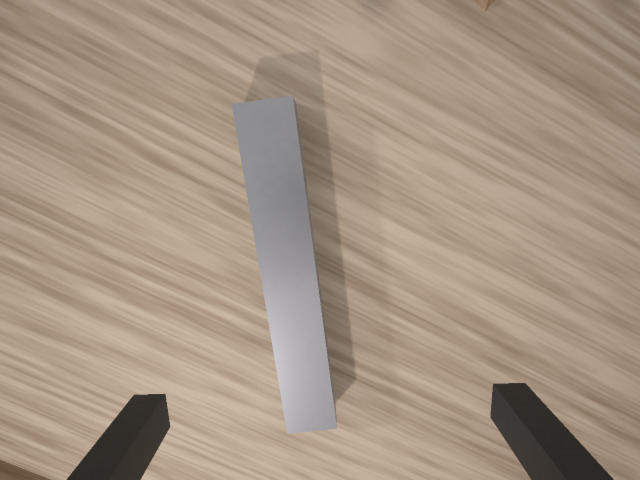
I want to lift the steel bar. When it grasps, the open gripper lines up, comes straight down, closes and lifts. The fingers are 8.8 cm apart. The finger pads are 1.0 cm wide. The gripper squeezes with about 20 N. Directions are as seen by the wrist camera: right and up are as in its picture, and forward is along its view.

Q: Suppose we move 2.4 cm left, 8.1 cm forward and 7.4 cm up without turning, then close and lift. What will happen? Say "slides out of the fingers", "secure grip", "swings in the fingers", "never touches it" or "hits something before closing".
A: never touches it
